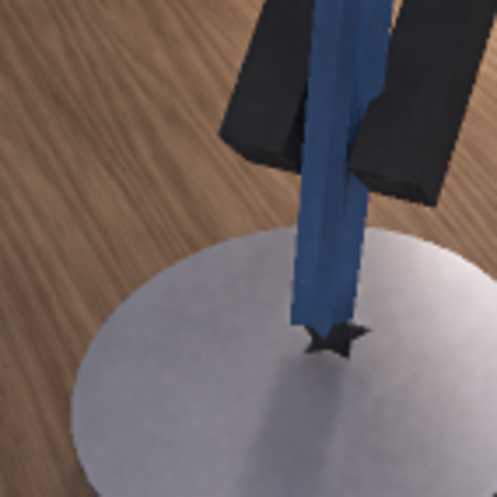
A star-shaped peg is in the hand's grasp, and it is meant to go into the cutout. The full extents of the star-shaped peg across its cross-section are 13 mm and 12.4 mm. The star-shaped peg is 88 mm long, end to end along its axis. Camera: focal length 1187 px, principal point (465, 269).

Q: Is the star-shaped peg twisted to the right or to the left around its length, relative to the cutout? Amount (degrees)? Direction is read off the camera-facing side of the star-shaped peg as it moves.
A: Left, 12°

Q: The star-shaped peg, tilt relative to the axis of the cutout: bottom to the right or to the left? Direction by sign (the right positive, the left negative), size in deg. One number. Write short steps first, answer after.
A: Bottom at (319, 314)
50 mm back along its center line: (339, 119)
If it were straight, that would be at (299, 111)
The difference has a component of 39.4 px to the right
At about 5.72 px/mm, that's 39.4 / 5.72 = 6.9 mm
Its back end leans asin(6.9 / 50) = 8° that way, so its bottom points to the left
So: -8

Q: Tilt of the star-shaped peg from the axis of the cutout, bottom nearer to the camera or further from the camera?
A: Further

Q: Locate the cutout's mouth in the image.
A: (332, 333)

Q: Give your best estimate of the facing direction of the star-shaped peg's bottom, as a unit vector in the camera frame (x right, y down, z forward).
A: [-0.15, 0.71, 0.68]

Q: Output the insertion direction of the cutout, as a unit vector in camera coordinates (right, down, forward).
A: [-0.01, 0.74, 0.67]

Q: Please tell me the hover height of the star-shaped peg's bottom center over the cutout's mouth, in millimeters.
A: 5.2 mm

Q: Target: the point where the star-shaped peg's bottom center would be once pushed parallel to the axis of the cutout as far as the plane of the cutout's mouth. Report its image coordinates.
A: (321, 332)
